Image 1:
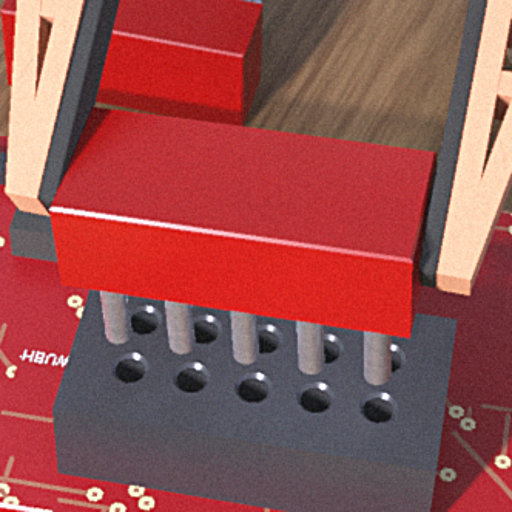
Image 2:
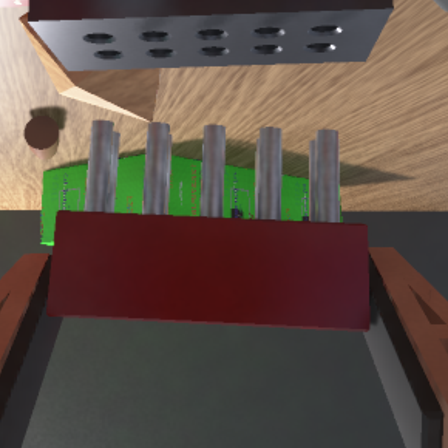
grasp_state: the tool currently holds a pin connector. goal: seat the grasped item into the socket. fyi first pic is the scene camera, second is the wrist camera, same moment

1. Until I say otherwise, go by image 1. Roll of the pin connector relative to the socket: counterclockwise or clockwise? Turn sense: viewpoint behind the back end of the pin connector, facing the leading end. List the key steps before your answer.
Across its leading end, its midline runs from [116, 307] to [395, 350]
Matched to the socket, that would run from [114, 312] to [396, 345]
So it's rolled about 3° clockwise
Answer: Clockwise

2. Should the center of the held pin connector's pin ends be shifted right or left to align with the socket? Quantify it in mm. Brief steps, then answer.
Leading end at [253, 328], socket at [259, 363]
Gap along the axis ≈ 12.3 mm
Pushed straight in, it lands at [251, 390]
Its miss has a component of 6.3 px left
Scale that way ≈ 7.85 px/mm
Offset = 6.3 / 7.85 = 0.8 mm
Answer: Right, 0.8 mm

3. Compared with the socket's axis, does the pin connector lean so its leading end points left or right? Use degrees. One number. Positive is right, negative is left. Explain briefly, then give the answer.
Leading end at [253, 328]
20 mm back along its center line: [247, 216]
If it were straight, that would be at [257, 218]
The difference has a component of 10.5 px left
At about 8.71 px/mm, that's 10.5 / 8.71 = 1.2 mm
Its back end leans asin(1.2 / 20) = 3° that way, so its leading end points right
Answer: 3

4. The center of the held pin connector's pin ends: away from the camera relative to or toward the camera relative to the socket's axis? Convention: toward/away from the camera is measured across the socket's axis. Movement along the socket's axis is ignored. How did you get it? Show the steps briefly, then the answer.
Image 1: leading end at [253, 328], socket at [259, 363]
Image 2: leading end at [214, 132], socket at [212, 43]
Let g be the gap along the axis, d the offset away from image 1's camera, and s the offset to the right in image 1
s ≈ -0.8 mm
In image 1 it looks 4.1 mm out along the axis: 0.62 g + 0.79 d = 4.1
In image 2 it looks 13.1 mm out along the axis: 0.95 g - 0.3 d - 0.06 s = 13.1
Solving: g = 12.3 mm, d = -4.5 mm
Answer: Toward

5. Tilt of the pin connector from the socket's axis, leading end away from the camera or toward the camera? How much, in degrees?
Toward, 1°

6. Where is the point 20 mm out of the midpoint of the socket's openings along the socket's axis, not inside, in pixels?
[262, 260]

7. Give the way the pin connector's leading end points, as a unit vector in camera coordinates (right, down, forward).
[0.05, 0.71, 0.70]

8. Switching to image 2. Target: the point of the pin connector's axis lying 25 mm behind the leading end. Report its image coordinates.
[207, 311]

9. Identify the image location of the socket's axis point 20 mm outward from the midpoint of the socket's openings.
[215, 180]

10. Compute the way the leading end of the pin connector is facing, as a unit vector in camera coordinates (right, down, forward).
[0.05, -0.95, 0.31]

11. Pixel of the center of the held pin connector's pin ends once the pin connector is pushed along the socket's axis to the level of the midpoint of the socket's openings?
[212, 52]

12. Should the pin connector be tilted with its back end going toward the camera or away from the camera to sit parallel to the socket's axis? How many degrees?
0°
